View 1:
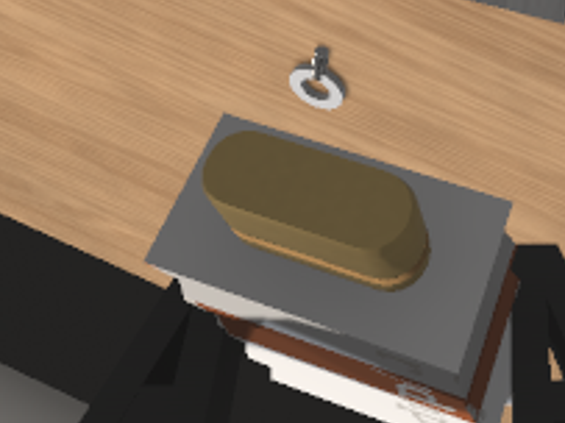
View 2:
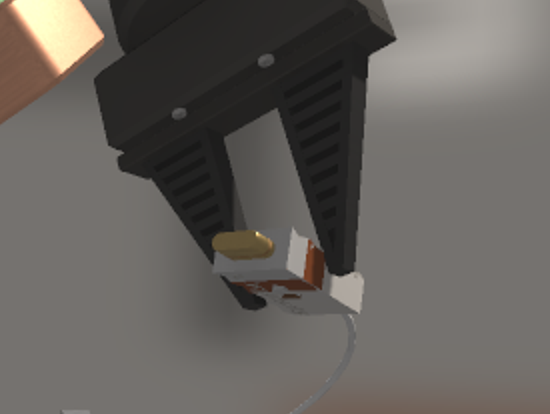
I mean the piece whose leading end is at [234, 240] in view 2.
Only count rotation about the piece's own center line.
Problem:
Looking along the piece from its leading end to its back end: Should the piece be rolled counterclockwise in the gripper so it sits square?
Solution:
yes
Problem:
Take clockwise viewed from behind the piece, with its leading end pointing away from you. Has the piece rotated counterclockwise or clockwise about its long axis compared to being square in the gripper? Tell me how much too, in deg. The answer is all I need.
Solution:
18.8° counterclockwise
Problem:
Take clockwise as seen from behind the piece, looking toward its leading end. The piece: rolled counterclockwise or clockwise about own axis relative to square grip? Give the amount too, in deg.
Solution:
18.8° counterclockwise
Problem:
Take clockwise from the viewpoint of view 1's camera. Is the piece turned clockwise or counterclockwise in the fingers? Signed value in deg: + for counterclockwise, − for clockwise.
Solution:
-18.8
